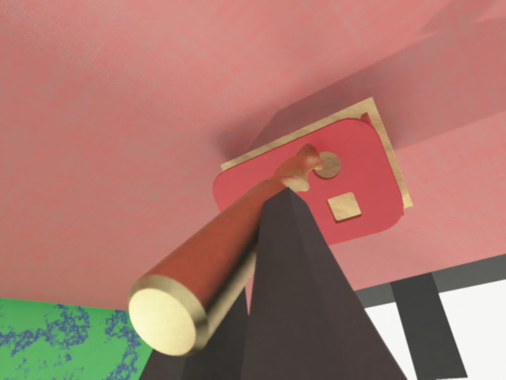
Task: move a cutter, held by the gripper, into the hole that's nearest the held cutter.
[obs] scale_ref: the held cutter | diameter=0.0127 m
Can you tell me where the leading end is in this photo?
[313, 156]

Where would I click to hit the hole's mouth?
[326, 166]

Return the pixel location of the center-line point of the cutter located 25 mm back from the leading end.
[301, 169]

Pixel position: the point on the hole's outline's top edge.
[327, 151]

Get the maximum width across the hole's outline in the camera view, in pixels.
30

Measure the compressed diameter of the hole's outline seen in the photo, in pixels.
28

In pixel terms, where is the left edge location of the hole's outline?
[311, 164]

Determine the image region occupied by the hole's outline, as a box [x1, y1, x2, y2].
[311, 151, 341, 180]

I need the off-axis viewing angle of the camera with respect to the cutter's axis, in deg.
15

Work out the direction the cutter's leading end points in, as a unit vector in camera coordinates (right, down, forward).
[0.35, -0.31, 0.88]

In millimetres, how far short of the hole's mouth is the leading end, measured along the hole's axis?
8.1 mm

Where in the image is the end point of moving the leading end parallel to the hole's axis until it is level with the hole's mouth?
[316, 153]

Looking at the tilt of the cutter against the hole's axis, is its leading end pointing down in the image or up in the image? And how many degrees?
1° down

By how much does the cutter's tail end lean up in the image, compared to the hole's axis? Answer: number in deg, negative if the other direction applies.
1

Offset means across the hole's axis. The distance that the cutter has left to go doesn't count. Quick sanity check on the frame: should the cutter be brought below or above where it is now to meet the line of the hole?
Below

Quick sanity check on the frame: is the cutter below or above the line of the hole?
Above
